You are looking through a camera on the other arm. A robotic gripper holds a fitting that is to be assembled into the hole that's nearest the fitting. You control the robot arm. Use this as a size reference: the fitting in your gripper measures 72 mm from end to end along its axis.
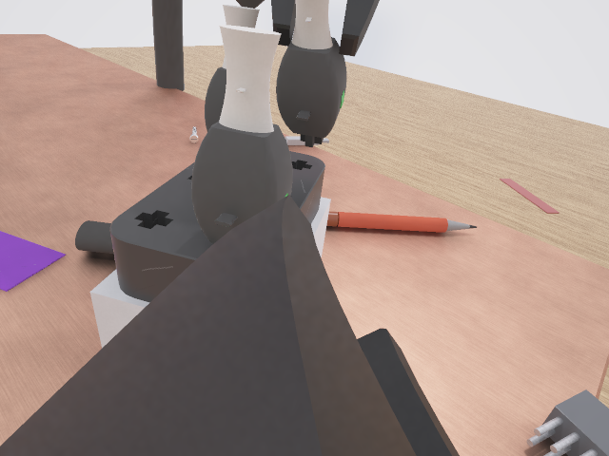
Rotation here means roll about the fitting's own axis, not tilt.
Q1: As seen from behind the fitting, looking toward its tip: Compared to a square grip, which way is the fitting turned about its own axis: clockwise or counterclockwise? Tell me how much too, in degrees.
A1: clockwise, 8°
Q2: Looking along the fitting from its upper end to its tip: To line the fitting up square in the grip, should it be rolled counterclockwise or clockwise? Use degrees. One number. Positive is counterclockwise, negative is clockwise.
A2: 8
